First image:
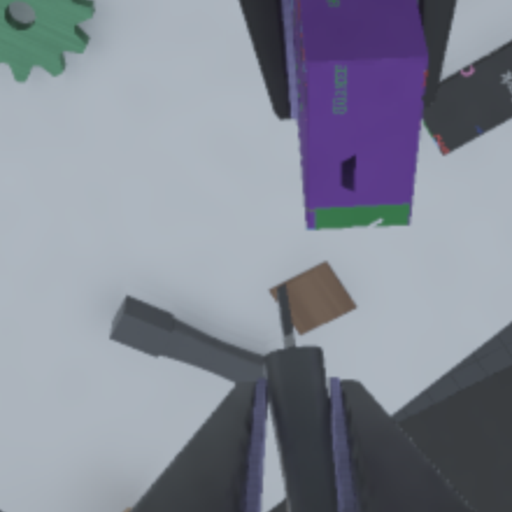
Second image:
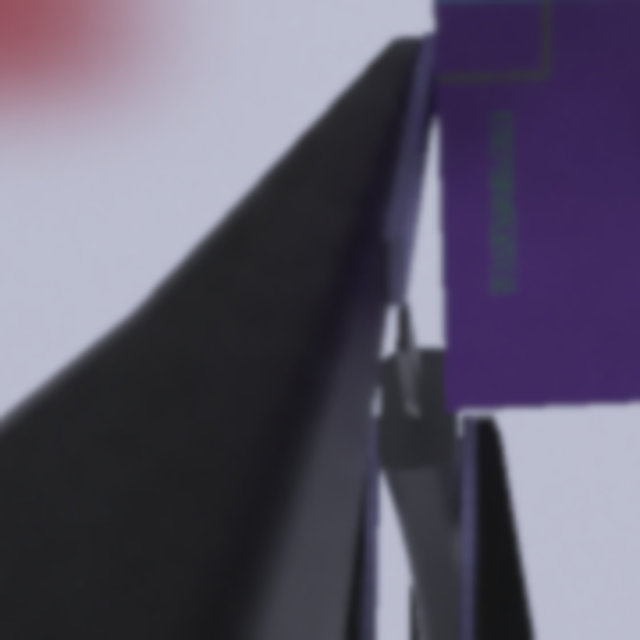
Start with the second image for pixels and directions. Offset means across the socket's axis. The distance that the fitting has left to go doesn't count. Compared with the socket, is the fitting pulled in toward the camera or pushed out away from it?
Pushed out

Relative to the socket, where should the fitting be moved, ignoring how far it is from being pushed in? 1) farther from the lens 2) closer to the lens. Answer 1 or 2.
2

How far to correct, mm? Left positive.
-11.1 mm

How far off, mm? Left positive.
11.1 mm

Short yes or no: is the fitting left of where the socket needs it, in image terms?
Yes

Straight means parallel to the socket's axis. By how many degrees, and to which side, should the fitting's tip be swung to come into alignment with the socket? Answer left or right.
5 degrees, right

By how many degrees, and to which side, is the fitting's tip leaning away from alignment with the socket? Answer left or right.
5 degrees, left

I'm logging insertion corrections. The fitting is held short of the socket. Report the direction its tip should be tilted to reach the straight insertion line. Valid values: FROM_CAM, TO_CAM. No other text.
FROM_CAM
